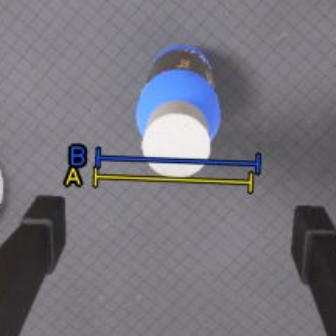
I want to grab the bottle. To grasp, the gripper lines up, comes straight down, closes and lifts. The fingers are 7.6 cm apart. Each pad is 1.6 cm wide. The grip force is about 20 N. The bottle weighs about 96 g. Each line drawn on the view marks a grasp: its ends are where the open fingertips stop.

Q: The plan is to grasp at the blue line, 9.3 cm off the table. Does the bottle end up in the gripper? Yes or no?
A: No
